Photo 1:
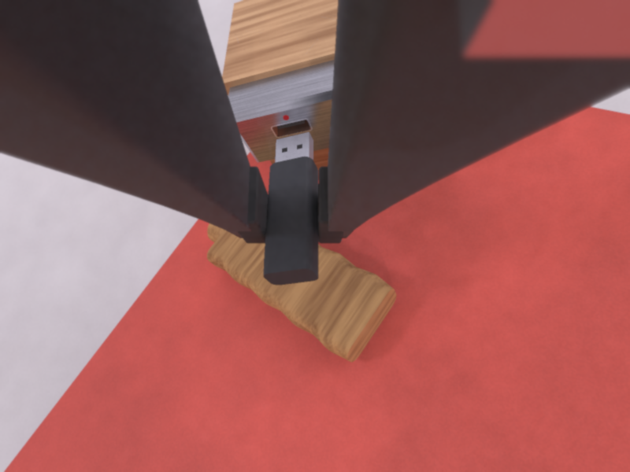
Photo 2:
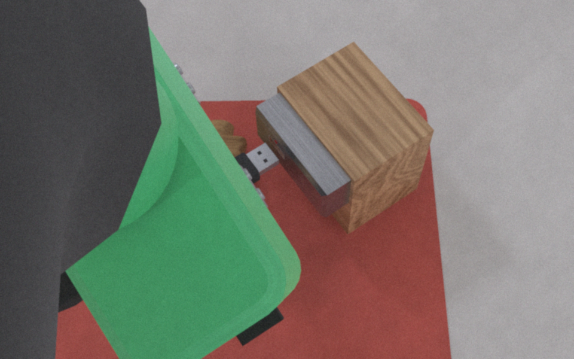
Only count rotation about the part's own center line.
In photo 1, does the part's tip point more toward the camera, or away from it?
Away

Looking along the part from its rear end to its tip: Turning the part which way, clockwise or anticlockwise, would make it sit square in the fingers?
Clockwise

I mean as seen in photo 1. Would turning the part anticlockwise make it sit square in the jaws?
No

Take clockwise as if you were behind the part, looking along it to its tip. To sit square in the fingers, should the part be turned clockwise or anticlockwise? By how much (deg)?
Clockwise, 18 degrees
